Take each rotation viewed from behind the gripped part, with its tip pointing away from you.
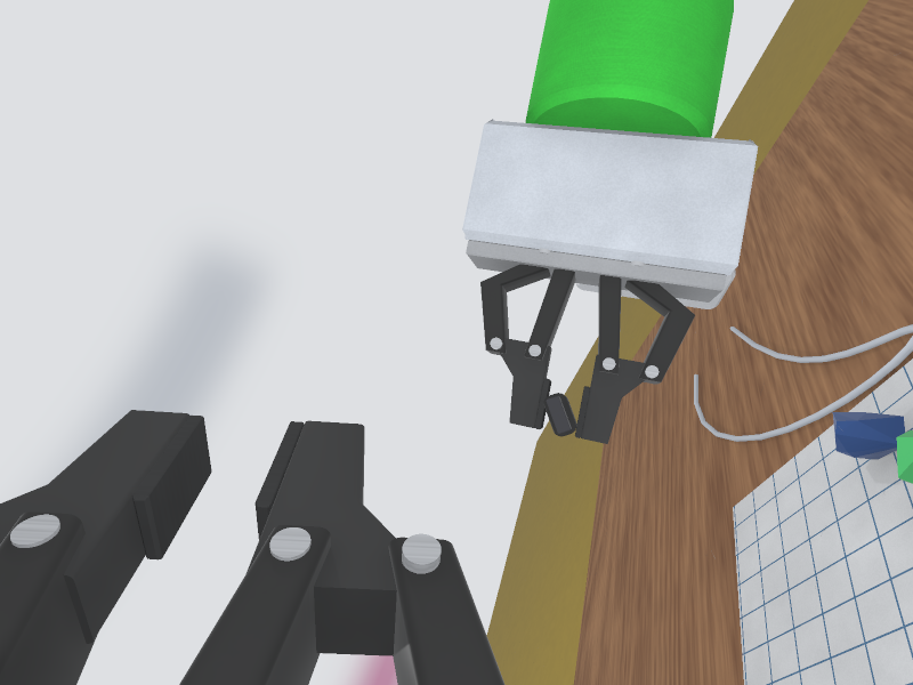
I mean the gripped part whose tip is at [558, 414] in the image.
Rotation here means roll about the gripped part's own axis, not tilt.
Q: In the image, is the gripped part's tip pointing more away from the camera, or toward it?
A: toward
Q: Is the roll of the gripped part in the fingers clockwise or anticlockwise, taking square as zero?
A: clockwise
